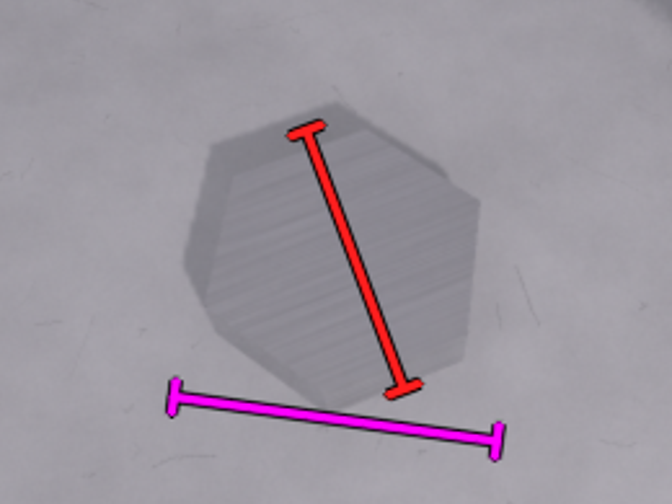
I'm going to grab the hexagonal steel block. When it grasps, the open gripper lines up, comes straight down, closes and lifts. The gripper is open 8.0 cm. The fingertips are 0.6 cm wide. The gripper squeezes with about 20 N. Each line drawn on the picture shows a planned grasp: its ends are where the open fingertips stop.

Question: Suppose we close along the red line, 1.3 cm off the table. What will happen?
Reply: It's held firmly, and lifts cleanly.
